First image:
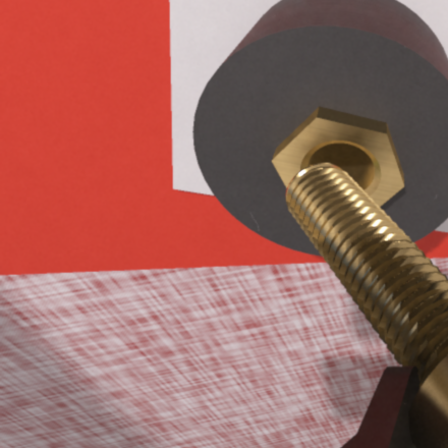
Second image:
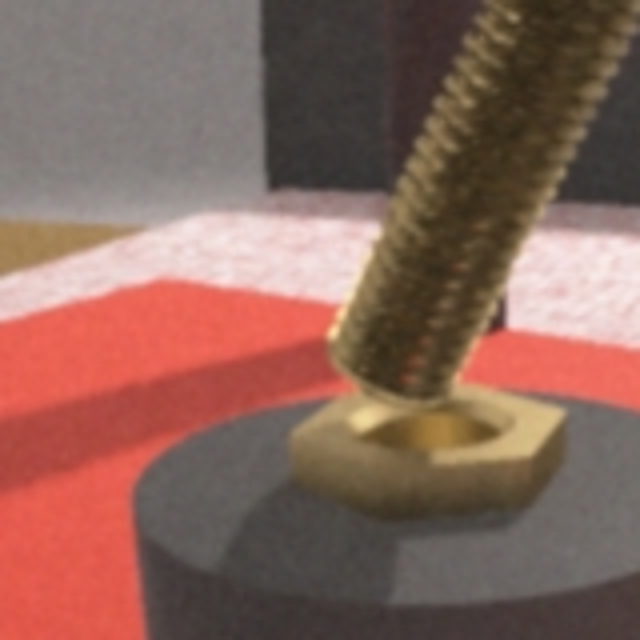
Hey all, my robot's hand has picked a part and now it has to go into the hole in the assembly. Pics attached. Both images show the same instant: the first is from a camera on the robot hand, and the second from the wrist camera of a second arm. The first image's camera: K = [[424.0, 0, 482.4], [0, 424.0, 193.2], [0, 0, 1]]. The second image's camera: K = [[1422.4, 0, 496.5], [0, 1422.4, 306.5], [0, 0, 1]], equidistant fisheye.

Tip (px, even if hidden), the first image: [317, 190]
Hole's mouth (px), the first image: [341, 174]
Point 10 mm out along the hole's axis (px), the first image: [339, 192]
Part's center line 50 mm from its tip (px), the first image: [403, 293]
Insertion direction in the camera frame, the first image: [-0.19, -0.59, 0.79]
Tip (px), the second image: [388, 370]
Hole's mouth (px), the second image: [430, 422]
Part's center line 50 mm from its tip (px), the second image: [533, 69]
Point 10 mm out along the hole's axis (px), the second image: [429, 356]
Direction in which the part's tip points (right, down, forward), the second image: [-0.41, 0.81, 0.43]
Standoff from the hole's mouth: 7.2 mm
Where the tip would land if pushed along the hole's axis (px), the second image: [389, 417]
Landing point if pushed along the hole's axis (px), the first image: [320, 177]
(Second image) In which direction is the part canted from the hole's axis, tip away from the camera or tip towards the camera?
Away
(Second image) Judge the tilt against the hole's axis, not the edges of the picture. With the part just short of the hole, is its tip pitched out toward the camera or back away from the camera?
Back away from the camera
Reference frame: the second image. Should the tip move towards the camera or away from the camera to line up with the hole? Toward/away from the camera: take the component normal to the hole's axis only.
Towards
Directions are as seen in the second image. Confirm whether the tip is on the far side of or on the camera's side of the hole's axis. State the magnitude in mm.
Far side, 2.9 mm
